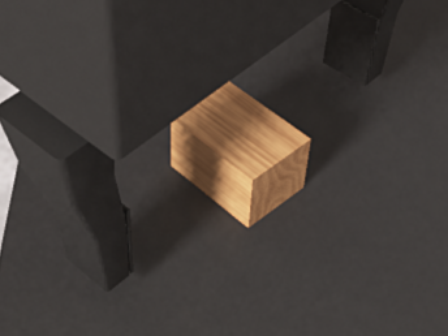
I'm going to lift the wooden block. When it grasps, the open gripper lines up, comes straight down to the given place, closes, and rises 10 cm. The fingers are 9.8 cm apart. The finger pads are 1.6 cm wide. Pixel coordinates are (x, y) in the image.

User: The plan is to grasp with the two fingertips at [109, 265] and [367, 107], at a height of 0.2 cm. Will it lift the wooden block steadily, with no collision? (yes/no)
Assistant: yes
